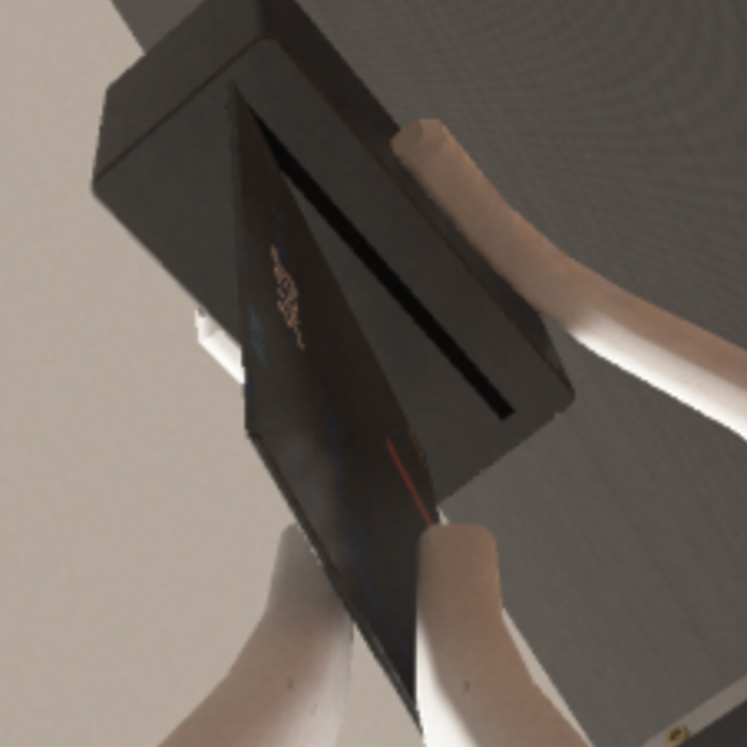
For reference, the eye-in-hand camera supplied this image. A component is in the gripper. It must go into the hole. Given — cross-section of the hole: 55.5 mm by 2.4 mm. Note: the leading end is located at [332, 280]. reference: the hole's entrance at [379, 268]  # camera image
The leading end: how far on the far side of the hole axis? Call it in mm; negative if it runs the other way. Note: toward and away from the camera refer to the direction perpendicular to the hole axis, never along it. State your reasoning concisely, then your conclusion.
Leading end at [332, 280], hole at [379, 268]
Gap along the axis ≈ 5.7 mm
Pushed straight in, it lands at [329, 263]
Its miss has a component of 16.1 px towards the camera
Scale that way ≈ 7.53 px/mm
Offset = 16.1 / 7.53 = 2.1 mm
So: -2.1
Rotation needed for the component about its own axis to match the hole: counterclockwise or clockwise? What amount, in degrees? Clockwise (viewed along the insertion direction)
counterclockwise, 14°
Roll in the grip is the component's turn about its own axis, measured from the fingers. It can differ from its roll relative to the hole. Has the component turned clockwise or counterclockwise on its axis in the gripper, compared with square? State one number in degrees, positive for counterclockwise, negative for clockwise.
+25
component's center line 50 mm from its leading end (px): [368, 481]
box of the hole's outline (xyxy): [224, 93, 516, 421]
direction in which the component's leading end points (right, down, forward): [-0.12, -0.55, 0.83]
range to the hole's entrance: 20.9 cm
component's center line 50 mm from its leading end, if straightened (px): [370, 477]
